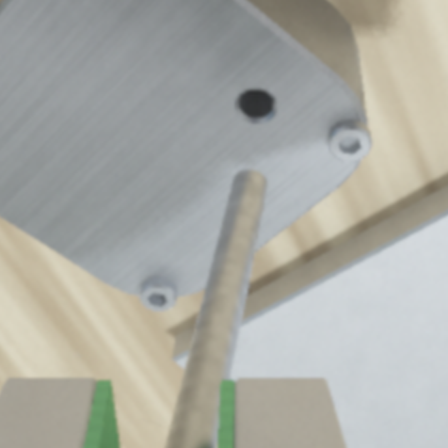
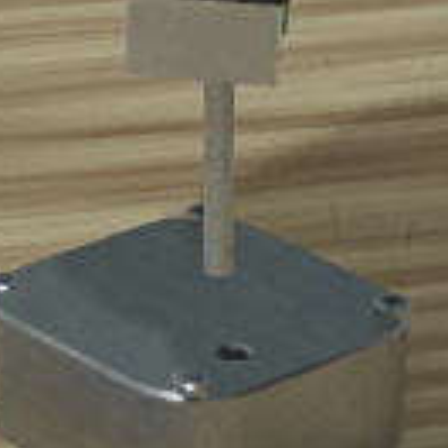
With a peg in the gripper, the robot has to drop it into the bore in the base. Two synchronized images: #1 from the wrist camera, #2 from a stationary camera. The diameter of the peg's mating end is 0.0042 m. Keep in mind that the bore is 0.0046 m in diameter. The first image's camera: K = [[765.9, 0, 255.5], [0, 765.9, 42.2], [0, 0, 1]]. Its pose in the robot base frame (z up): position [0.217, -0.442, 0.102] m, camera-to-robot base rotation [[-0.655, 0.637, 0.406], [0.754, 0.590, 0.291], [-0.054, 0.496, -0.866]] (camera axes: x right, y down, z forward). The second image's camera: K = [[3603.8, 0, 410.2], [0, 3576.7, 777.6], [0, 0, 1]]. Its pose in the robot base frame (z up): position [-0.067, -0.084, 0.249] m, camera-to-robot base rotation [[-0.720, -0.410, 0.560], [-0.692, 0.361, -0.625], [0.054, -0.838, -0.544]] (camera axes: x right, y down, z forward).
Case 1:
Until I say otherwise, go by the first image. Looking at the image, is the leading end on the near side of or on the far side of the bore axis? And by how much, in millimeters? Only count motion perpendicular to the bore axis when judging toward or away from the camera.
Far side, 2 mm

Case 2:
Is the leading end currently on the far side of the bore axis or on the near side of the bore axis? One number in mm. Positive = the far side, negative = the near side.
2

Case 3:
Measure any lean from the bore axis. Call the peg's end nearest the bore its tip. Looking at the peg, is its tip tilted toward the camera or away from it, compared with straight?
toward
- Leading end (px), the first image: [250, 182]
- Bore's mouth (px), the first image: [256, 106]
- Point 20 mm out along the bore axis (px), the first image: [246, 212]
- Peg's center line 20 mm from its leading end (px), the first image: [218, 324]
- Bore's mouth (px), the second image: [232, 351]
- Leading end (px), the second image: [219, 270]
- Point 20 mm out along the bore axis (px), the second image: [236, 222]
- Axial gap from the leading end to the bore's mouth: 12 mm
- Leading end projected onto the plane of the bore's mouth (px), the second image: [216, 350]
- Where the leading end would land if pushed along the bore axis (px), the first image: [256, 120]

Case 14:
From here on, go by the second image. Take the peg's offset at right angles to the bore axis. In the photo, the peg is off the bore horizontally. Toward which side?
The left side

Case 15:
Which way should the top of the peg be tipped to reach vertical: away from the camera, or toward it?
toward

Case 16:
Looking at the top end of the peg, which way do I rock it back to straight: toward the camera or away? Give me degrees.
Toward the camera, 5°
